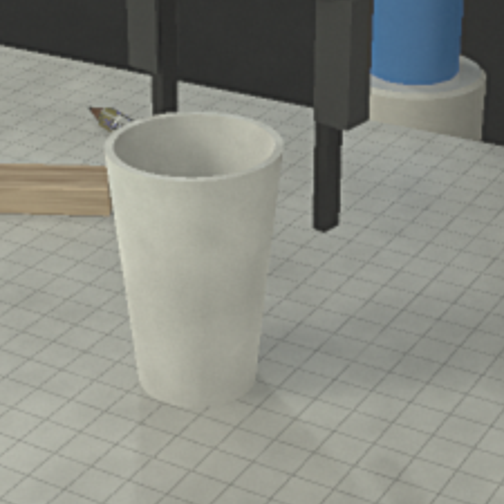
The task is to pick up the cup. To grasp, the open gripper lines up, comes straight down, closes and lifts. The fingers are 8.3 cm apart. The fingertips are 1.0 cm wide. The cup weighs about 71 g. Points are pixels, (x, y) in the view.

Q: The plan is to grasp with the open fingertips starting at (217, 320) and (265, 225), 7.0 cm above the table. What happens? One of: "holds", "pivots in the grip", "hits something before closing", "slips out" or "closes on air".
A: hits something before closing
